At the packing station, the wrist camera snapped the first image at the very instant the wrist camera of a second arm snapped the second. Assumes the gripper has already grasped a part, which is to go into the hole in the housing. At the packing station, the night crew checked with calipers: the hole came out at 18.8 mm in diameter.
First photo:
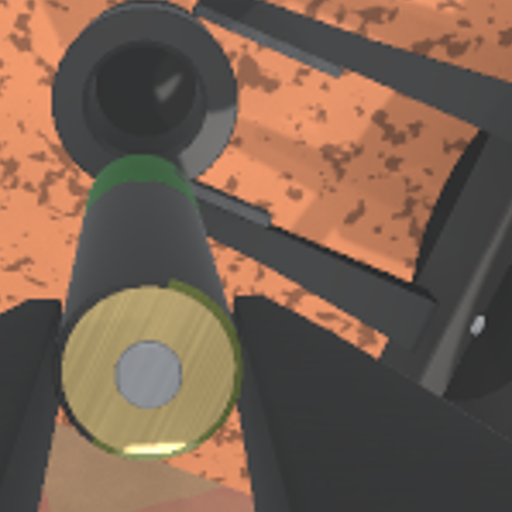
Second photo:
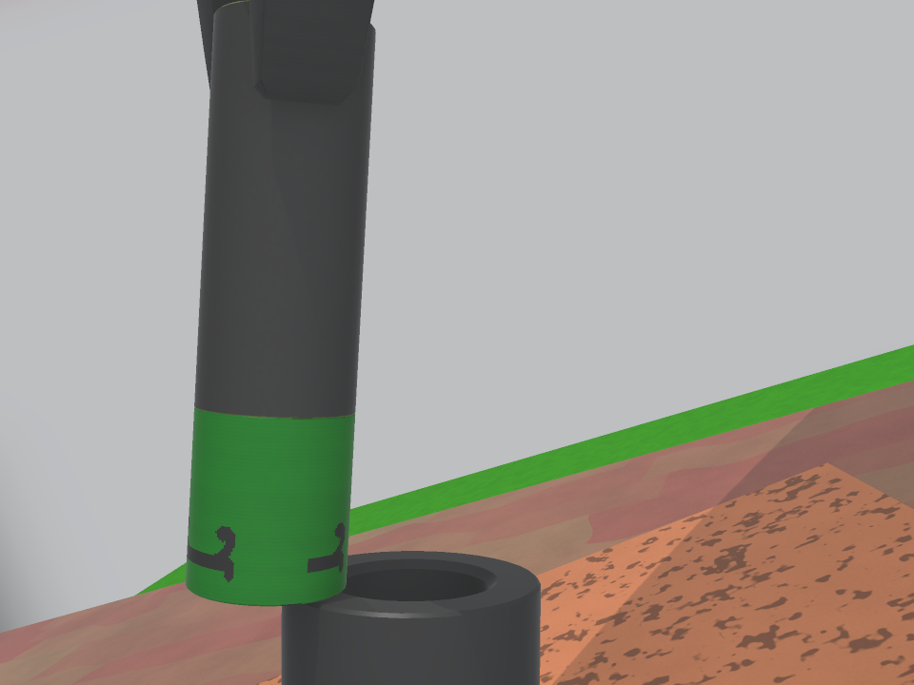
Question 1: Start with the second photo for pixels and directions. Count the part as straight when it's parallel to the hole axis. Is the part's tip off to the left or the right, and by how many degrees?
The left, 3°

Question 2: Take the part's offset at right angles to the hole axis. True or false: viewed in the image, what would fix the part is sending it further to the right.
True

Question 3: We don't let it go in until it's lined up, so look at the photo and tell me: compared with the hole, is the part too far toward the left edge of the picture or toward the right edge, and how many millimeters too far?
Toward the left edge, 17 mm

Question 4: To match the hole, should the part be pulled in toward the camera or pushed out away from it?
Pushed out

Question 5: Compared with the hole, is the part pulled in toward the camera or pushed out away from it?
Pulled in
